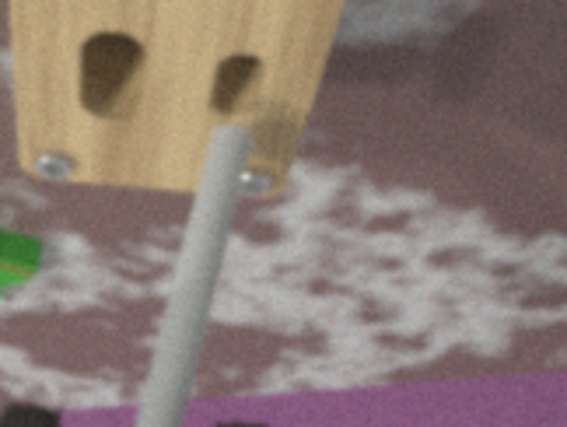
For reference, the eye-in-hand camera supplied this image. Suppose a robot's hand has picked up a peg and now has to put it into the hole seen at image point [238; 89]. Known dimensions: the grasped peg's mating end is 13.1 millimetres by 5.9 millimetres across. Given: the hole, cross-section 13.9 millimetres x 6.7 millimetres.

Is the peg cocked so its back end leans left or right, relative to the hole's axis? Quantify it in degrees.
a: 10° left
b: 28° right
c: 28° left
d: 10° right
a
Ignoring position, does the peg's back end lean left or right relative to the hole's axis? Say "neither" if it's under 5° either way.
left
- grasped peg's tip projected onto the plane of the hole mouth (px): x=231, y=119
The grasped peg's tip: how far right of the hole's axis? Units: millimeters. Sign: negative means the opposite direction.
-0.9
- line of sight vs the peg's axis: 57°
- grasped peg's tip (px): x=229, y=151
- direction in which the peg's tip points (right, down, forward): [0.25, -0.92, 0.32]
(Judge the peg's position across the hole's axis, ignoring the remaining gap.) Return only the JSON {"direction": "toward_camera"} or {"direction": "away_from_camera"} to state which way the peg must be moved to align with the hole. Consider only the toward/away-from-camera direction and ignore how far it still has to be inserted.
{"direction": "toward_camera"}
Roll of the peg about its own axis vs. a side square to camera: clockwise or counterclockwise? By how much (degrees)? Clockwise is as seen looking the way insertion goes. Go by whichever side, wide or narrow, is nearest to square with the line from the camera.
1° counterclockwise
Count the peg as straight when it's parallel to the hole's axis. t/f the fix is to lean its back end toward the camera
true
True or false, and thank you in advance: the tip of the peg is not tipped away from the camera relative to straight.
True
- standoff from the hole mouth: 5.7 mm
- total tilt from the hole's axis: 11°
